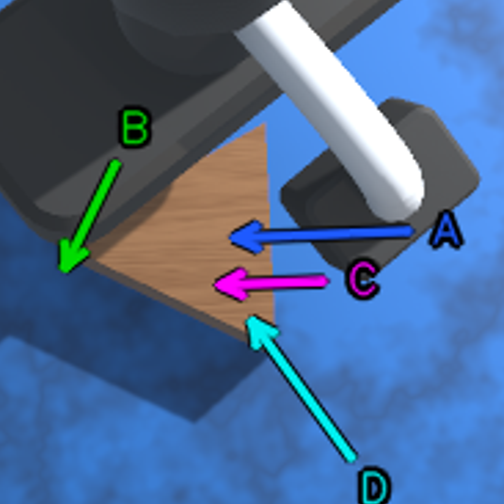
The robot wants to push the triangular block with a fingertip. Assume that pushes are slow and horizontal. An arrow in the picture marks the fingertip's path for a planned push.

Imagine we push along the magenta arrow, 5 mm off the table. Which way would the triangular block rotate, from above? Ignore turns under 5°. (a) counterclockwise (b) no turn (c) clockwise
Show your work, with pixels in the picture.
The push goes from (323, 281) to (220, 285).
In the picture, it goes mostly left.
The center of mass is at (198, 243).
The push's line passes below the center of mass.
Pushing left, below the center of mass, turns it clockwise.
Answer: c
